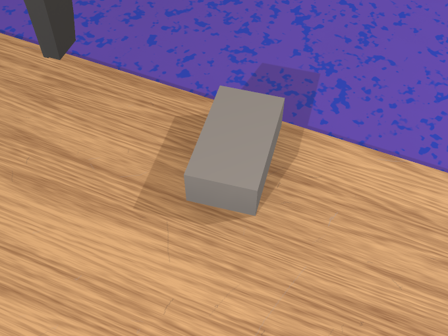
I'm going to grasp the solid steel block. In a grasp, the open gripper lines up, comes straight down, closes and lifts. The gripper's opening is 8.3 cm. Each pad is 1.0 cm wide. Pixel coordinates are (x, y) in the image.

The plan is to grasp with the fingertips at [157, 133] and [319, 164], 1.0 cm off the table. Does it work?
Yes.
